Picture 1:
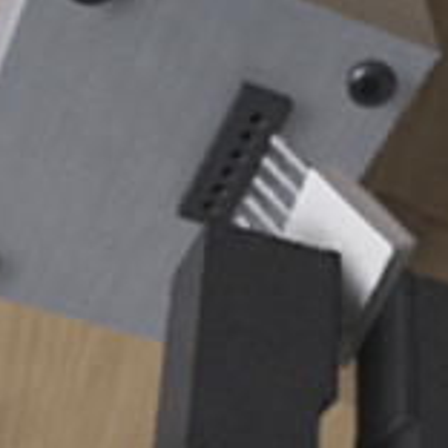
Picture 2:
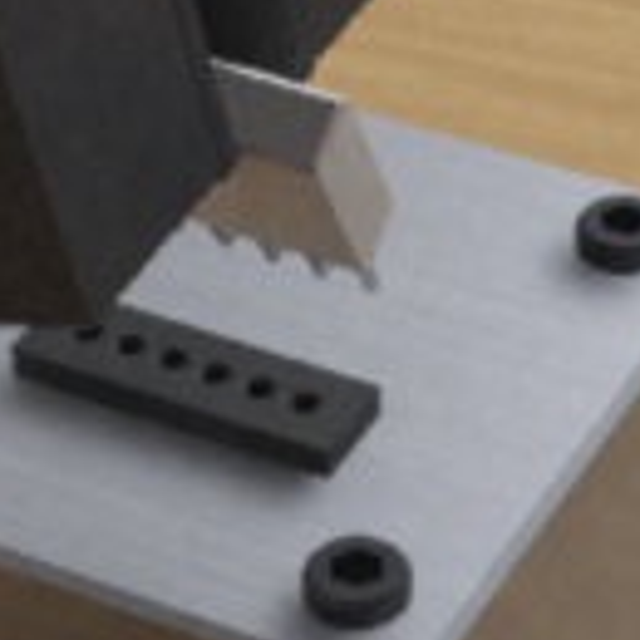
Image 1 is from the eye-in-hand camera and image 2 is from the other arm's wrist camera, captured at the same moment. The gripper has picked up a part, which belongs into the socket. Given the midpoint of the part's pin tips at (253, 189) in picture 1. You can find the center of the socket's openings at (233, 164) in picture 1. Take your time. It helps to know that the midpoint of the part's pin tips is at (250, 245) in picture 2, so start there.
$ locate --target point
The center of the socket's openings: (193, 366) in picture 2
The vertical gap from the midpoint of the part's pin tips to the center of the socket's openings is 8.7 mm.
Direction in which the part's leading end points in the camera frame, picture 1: [-0.61, -0.64, 0.47]
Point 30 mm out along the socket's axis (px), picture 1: (246, 366)
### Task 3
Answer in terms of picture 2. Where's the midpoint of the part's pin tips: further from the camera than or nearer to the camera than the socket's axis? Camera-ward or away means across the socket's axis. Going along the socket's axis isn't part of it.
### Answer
Nearer
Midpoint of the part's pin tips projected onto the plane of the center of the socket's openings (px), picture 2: (256, 389)
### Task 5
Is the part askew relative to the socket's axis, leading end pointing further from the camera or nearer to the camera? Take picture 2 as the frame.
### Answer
Further
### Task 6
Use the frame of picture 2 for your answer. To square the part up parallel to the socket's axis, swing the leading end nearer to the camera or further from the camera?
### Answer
Nearer
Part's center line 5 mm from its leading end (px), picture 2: (227, 205)
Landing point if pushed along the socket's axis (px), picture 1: (249, 138)
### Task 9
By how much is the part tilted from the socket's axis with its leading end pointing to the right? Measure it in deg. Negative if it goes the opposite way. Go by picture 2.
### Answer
11.7
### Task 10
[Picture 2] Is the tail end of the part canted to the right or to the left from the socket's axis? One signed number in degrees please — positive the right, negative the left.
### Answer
-11.7
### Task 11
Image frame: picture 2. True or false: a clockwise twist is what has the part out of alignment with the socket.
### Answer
False
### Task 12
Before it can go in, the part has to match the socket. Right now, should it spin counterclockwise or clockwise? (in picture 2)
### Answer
clockwise
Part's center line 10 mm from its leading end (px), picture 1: (313, 252)
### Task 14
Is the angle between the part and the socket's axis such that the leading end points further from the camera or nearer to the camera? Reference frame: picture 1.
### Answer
Nearer
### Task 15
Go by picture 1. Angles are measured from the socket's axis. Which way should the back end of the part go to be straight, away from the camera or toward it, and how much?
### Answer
Toward the camera, 11.3 degrees.
